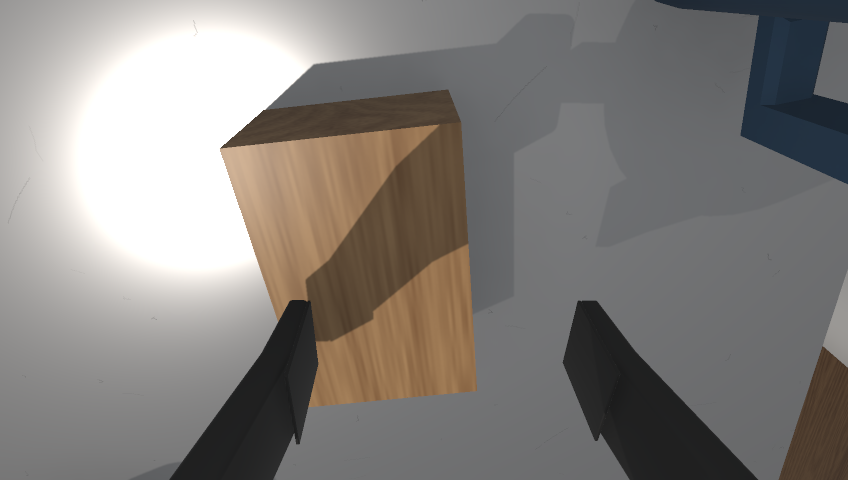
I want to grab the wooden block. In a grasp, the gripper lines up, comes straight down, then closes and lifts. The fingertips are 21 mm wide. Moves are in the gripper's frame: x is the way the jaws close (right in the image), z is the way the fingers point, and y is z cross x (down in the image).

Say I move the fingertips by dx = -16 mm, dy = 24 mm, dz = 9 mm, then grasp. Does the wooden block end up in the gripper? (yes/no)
yes
